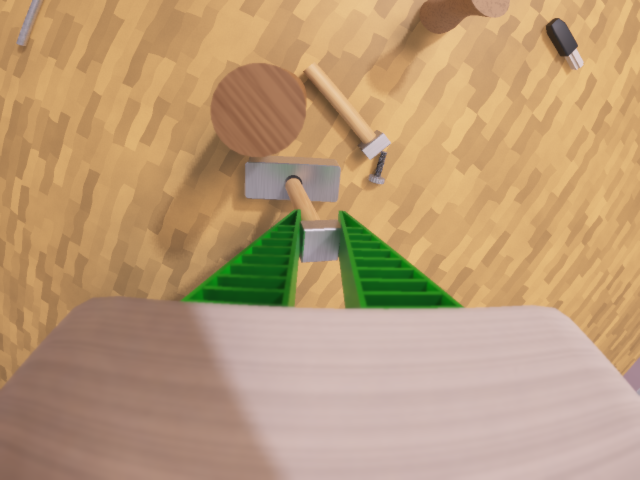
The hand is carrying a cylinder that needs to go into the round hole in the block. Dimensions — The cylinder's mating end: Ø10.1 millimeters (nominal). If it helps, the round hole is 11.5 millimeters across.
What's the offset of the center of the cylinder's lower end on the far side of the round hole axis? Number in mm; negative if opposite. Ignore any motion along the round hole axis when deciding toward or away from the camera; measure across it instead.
0.7
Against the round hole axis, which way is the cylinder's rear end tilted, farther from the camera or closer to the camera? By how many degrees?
farther, 7.4 degrees
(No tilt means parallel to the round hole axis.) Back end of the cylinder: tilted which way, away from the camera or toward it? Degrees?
Away from the camera, 7.4°
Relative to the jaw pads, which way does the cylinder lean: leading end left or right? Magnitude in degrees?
left, 14.1 degrees
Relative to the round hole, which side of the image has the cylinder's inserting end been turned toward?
Left
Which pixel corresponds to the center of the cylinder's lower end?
(293, 185)
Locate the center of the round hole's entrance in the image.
(293, 183)
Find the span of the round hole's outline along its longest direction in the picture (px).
18 px
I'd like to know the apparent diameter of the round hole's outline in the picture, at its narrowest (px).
17 px
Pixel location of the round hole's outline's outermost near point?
(293, 175)
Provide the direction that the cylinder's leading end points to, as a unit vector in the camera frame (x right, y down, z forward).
[-0.24, -0.52, 0.82]
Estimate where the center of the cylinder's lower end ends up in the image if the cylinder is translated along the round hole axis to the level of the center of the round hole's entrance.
(293, 184)
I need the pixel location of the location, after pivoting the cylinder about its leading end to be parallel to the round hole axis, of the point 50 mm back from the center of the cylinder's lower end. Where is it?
(293, 213)
